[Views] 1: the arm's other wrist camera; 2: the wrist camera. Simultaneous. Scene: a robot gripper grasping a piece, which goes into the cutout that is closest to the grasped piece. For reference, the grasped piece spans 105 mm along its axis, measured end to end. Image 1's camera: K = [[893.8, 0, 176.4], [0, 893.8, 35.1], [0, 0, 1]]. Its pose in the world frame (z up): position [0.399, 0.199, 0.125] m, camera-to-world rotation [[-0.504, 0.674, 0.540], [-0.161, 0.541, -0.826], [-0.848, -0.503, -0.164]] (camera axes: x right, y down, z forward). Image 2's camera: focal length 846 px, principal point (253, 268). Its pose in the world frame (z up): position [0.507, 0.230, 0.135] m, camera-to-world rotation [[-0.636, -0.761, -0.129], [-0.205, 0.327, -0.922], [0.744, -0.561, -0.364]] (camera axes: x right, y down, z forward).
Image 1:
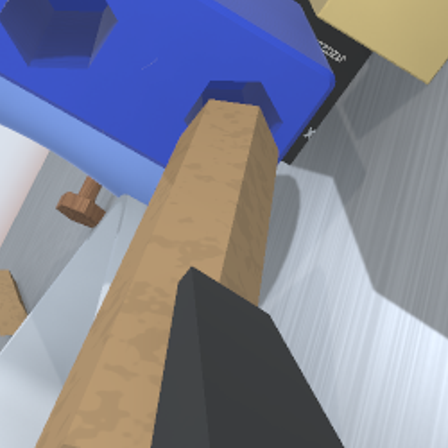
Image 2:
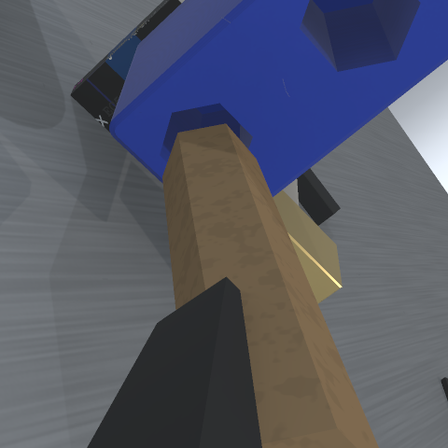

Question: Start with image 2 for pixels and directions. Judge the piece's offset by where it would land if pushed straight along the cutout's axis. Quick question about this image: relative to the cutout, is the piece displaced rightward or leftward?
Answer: It's displaced rightward.

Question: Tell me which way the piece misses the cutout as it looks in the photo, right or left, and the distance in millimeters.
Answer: Right, 1 millimeter

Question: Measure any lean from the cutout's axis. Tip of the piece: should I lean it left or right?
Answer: Right.

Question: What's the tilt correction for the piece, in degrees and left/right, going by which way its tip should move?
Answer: 7° right

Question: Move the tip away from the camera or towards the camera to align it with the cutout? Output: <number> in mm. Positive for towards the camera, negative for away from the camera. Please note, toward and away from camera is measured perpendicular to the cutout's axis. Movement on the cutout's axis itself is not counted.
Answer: -2

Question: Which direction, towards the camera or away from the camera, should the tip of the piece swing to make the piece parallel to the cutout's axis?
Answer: towards

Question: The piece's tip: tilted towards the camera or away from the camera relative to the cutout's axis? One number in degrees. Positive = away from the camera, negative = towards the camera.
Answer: +8

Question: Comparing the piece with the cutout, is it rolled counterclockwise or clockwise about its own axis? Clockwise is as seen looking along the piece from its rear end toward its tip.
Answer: clockwise

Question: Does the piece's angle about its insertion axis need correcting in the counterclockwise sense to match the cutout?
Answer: Yes.

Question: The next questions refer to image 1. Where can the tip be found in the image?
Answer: (229, 143)

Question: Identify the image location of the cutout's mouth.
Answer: (233, 121)

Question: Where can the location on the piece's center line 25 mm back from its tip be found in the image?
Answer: (215, 191)

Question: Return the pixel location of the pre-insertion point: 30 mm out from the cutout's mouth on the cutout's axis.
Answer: (243, 186)

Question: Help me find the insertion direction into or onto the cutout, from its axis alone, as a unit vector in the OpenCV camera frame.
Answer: [0.00, -0.31, 0.95]

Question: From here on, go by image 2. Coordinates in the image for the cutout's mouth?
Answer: (205, 146)

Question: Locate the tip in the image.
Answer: (209, 167)

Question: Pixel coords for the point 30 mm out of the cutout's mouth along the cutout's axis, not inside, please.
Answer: (198, 211)

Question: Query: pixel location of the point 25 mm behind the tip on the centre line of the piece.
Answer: (220, 211)

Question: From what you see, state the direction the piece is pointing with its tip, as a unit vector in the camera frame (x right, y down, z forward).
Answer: [-0.13, -0.43, 0.89]

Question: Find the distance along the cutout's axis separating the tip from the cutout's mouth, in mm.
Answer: 14

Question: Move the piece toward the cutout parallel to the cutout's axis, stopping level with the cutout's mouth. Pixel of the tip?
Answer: (212, 140)

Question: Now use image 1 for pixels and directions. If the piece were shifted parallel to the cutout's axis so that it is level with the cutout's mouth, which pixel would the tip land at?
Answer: (225, 117)

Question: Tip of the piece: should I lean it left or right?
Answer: Left.

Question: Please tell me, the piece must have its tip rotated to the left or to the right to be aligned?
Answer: To the left.

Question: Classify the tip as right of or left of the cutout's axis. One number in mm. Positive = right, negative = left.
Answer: -2
